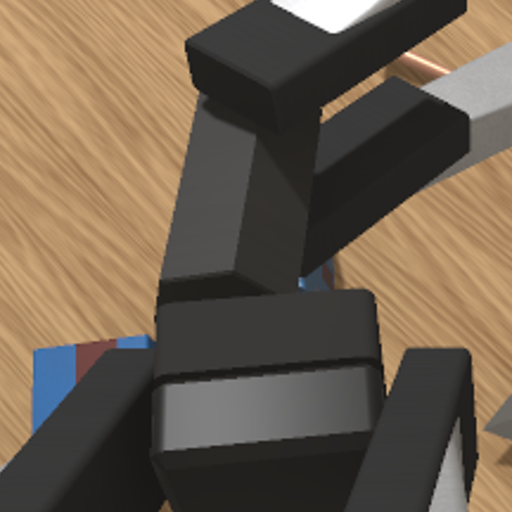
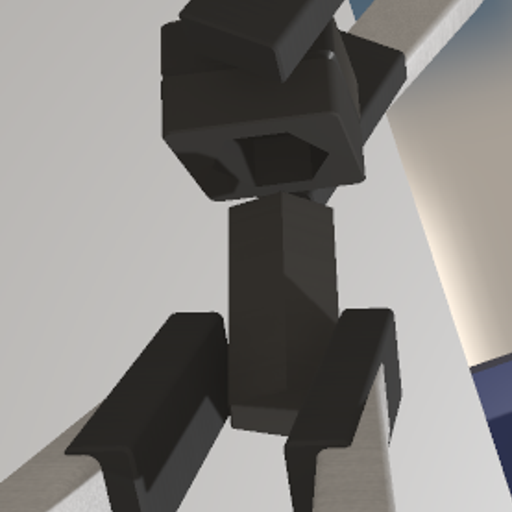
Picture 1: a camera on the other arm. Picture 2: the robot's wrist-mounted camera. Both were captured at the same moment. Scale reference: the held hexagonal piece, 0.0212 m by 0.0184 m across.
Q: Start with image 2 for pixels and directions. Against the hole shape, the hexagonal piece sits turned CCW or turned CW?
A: CCW
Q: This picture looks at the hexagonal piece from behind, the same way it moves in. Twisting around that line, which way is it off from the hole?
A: Counterclockwise.
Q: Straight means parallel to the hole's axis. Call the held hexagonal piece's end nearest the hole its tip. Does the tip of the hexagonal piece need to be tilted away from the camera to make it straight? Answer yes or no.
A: no
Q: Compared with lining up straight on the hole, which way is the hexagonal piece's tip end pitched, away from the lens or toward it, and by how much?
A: Away from the lens, 7.6°
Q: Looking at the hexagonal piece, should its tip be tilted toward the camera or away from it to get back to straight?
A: toward
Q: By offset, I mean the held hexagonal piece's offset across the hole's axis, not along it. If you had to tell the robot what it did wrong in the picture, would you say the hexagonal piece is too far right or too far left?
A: I'd say it's too far right.
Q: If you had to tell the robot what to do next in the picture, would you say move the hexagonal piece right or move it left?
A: I'd say move it left.
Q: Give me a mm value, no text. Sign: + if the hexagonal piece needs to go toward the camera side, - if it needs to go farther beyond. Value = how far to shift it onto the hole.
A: 8
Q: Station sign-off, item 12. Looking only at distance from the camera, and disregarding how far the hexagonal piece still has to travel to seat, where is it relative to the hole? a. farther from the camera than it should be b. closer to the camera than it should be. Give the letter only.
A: a
